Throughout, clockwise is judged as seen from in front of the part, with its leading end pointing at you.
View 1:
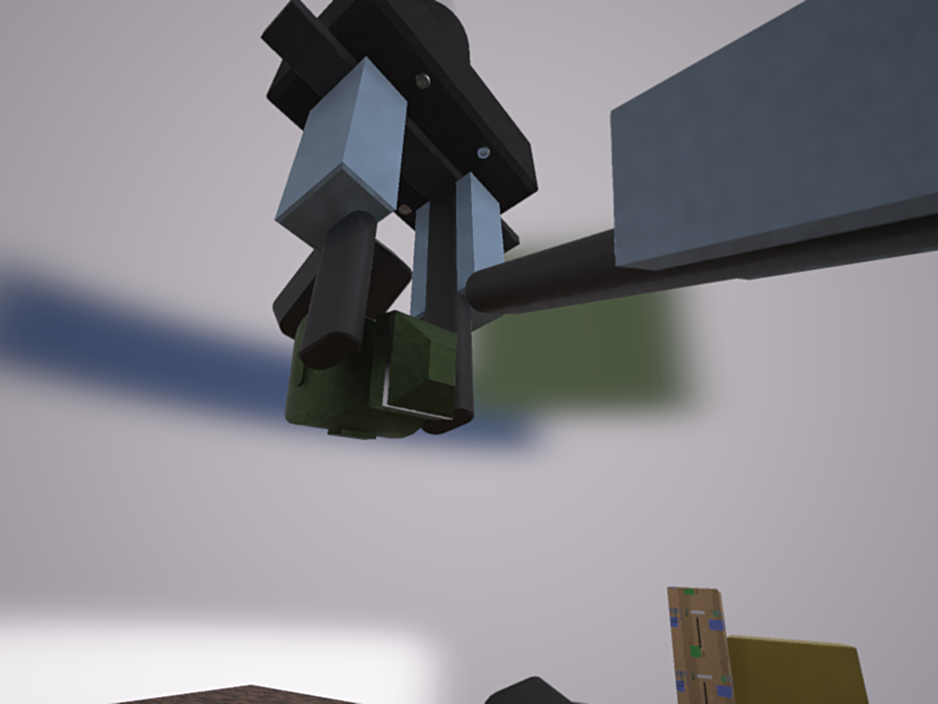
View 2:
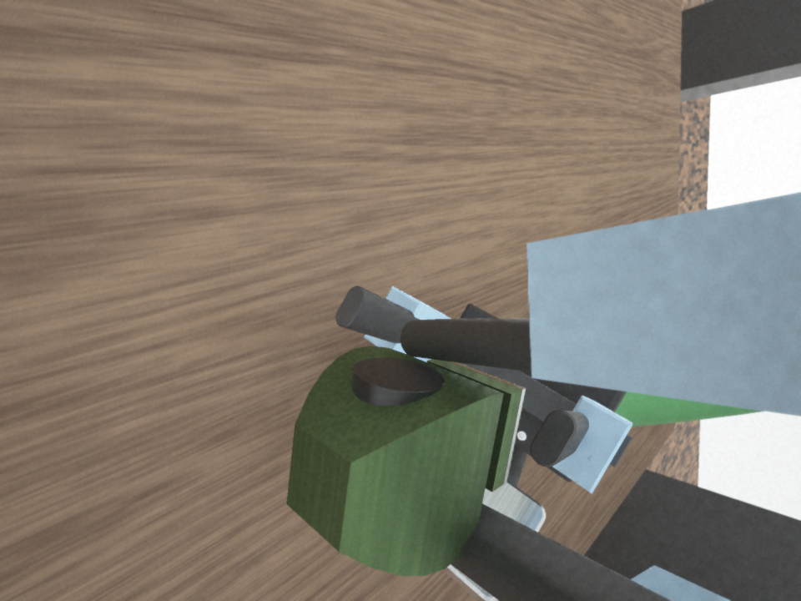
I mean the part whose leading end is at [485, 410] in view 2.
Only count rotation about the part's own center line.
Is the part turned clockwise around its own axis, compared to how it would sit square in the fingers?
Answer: no
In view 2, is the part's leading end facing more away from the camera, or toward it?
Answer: away
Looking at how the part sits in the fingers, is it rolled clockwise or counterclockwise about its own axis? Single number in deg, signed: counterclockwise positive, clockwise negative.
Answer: 15
